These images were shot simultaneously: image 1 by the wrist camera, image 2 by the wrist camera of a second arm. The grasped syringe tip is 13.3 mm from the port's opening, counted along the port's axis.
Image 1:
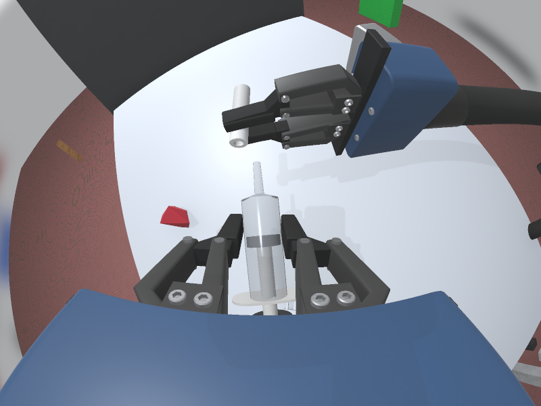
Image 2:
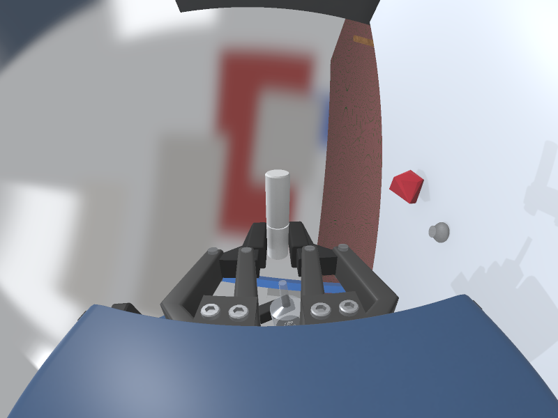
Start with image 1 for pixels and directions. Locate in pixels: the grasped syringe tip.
[256, 162]
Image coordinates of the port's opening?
[238, 143]
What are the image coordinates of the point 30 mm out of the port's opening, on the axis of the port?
[236, 187]
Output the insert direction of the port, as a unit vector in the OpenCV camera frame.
[-0.02, -0.97, 0.24]
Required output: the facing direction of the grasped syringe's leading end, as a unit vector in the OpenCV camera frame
[-0.09, -0.99, 0.12]
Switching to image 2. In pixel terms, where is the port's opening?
[277, 253]
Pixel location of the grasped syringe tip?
[282, 282]
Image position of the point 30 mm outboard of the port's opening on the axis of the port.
[277, 287]
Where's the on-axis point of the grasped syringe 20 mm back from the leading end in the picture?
[286, 304]
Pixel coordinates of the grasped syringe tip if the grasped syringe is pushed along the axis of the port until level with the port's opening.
[282, 266]
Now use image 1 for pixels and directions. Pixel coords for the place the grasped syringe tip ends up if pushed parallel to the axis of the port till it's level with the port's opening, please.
[256, 144]
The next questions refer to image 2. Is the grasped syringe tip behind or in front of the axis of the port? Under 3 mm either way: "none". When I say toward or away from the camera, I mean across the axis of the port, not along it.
In front
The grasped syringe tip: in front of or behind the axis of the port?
In front
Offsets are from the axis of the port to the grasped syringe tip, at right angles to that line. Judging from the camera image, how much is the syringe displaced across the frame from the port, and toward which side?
3 mm toward the right
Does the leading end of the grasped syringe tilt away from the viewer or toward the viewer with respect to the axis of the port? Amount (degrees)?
4° away
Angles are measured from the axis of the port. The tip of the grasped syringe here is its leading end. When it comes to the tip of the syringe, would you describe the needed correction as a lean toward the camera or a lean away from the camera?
Toward
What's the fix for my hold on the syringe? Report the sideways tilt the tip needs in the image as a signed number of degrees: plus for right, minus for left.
8°
